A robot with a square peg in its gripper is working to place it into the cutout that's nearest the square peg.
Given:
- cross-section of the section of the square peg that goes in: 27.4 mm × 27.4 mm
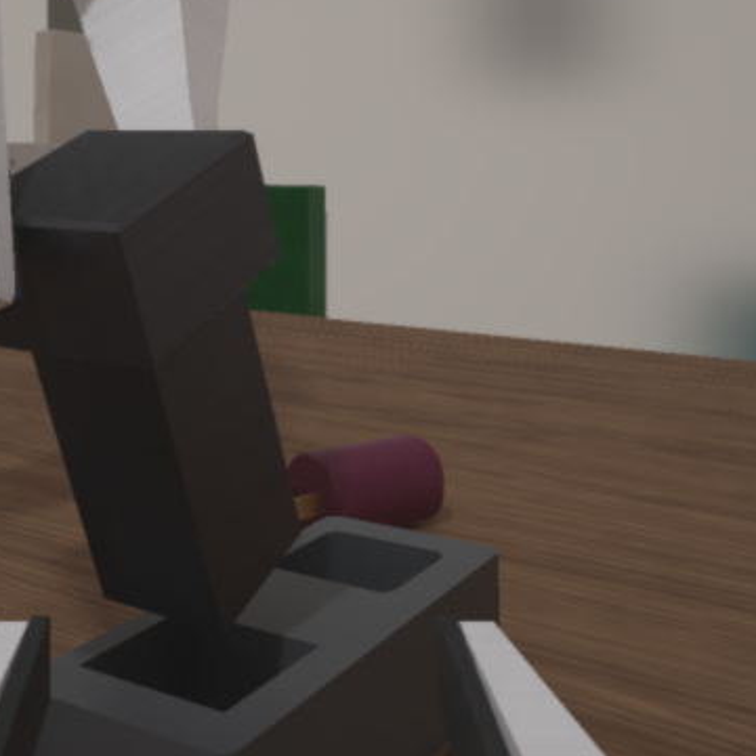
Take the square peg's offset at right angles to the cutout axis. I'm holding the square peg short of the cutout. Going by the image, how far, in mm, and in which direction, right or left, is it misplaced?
1 mm, right
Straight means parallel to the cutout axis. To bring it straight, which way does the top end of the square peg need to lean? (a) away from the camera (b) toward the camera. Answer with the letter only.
a
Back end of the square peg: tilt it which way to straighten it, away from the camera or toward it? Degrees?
Away from the camera, 20°
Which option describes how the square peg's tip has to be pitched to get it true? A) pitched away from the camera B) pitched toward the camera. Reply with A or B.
B
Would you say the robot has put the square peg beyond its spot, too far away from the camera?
Yes
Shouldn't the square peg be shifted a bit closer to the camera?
Yes
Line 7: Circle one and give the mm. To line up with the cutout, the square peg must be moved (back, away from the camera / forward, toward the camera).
Forward, toward the camera, 9 mm
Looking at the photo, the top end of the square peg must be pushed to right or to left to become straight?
right
